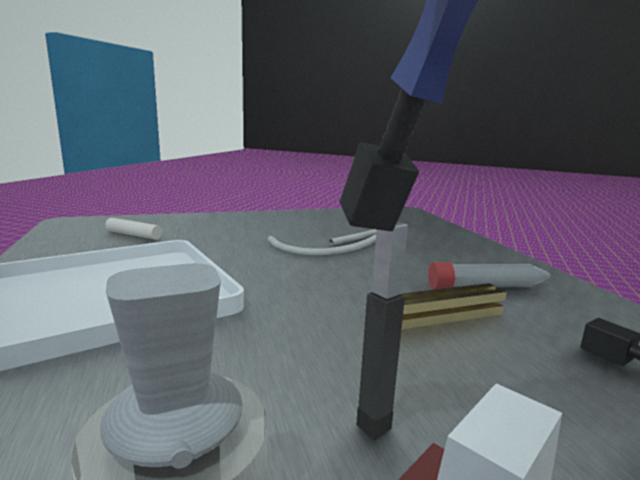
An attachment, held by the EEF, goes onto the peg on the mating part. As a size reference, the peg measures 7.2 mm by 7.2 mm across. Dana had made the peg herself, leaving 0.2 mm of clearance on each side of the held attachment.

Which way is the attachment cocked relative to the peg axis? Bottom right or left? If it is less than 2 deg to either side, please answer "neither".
left
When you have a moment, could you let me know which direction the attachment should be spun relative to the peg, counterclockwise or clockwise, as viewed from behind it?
Counterclockwise
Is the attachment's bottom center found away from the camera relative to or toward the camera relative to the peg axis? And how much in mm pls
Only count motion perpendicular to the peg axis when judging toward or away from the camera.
toward, 8.1 mm
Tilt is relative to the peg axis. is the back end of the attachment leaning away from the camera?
no
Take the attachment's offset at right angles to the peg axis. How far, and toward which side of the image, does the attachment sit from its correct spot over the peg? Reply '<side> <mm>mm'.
left 8.8mm
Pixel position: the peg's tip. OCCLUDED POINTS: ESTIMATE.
(392,222)
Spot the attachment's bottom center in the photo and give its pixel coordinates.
(365,216)
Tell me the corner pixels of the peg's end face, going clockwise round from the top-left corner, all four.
(379,222), (391,219), (405,223), (393,226)
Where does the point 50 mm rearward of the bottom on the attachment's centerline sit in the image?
(430,51)
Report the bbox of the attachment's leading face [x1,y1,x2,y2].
[338, 200, 394, 232]
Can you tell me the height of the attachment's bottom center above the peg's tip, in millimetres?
3.5 mm
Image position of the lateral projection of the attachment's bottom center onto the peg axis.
(393,212)
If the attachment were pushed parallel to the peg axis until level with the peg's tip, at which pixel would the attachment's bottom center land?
(364,227)
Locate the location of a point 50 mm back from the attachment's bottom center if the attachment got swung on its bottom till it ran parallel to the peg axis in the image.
(377,43)
